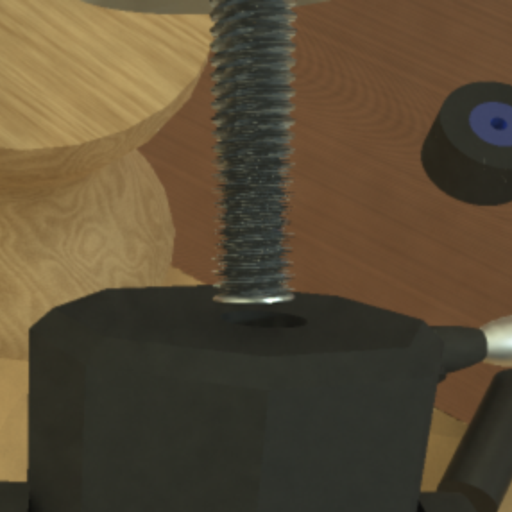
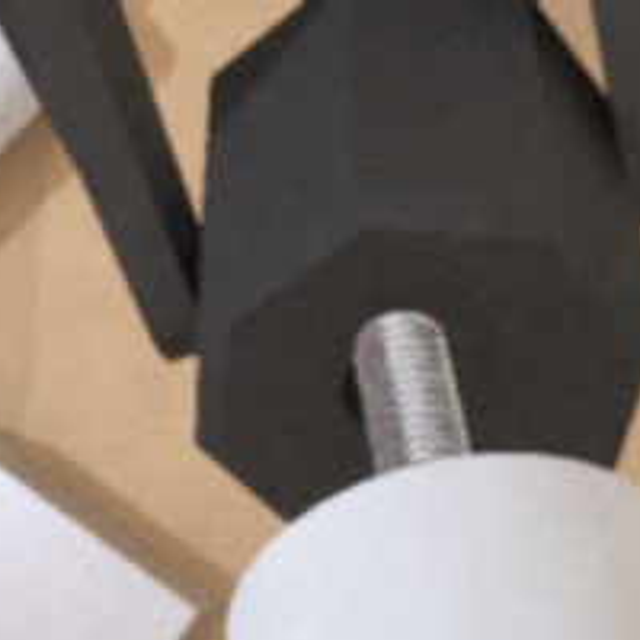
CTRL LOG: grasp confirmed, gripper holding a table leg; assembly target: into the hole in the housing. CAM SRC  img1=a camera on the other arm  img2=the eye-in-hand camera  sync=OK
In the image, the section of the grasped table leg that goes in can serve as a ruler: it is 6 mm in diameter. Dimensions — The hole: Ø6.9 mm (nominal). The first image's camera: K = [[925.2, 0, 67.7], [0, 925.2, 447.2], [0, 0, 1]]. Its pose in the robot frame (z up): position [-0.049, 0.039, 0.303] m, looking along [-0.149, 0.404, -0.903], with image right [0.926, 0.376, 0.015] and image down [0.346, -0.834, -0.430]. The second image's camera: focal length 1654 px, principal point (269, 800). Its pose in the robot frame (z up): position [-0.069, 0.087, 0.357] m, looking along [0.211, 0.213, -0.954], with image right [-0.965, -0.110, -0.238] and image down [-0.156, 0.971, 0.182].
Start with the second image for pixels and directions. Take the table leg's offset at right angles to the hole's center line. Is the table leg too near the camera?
Yes
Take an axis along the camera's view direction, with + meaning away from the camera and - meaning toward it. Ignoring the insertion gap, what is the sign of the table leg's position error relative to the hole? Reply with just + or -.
-
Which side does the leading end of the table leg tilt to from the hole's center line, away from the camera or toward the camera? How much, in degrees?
5° toward
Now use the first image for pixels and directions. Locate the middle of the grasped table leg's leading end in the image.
(253, 301)
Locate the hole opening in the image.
(263, 318)
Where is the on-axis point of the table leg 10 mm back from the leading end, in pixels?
(253, 157)
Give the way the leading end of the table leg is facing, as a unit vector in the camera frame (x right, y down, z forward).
[0.05, 0.97, 0.22]
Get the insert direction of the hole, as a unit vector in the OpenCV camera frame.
[-0.03, 0.94, 0.33]
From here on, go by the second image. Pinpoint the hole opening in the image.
(389, 392)
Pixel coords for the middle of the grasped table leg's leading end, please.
(397, 344)
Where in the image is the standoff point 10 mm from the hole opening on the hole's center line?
(397, 494)
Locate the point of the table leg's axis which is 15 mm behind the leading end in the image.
(434, 519)
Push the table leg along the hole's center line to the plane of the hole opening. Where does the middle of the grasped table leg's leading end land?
(396, 320)
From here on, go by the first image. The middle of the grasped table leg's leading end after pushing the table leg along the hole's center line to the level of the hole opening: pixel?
(250, 333)
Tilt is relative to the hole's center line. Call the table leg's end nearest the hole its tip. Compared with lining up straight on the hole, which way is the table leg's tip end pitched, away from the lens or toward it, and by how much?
Toward the lens, 5°
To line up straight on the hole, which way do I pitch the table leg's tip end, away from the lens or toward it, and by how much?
Away from the lens, 5°
